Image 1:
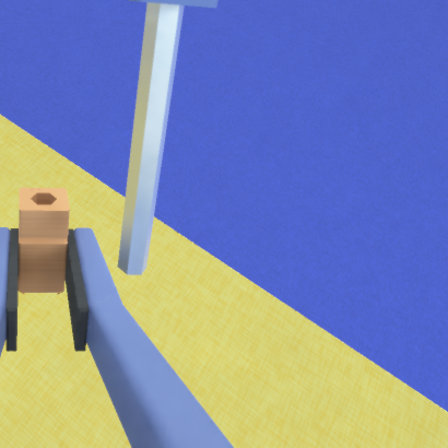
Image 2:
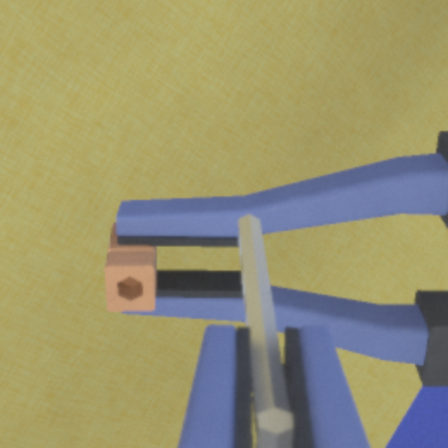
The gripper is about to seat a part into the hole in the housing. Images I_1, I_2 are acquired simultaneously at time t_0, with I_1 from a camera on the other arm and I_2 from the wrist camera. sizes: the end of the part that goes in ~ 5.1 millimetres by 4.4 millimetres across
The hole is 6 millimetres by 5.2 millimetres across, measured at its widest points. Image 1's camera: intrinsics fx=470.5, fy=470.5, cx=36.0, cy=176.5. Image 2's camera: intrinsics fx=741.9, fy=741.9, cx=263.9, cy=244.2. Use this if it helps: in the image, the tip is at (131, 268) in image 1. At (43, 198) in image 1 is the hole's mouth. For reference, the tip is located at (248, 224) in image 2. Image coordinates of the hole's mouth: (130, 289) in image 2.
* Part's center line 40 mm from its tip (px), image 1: (161, 34)
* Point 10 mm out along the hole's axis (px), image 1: (45, 158)
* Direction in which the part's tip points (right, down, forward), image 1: [-0.02, 0.91, 0.42]
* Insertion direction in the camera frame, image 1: [-0.03, 0.89, 0.46]
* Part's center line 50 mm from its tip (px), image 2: (266, 368)
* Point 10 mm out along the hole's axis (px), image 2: (127, 313)
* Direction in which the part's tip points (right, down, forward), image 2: [-0.07, -0.44, 0.89]
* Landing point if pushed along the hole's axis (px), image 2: (248, 224)
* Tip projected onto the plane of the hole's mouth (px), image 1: (131, 269)

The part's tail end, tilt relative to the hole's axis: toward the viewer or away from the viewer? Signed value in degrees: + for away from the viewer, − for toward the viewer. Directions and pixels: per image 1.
2

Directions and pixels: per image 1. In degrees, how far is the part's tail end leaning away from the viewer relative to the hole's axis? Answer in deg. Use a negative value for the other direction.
2

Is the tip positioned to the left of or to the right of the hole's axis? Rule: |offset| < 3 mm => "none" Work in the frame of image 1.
Right

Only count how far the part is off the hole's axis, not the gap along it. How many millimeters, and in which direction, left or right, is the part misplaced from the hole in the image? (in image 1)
18.3 mm, right

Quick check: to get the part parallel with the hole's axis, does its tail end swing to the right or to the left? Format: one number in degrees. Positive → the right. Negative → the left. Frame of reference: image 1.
1

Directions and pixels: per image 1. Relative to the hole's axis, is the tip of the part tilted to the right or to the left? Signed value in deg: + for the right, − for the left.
1

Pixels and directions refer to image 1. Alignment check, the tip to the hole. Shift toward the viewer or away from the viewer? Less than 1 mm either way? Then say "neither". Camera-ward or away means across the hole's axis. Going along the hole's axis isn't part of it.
Away

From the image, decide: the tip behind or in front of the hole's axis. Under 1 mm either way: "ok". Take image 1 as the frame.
In front
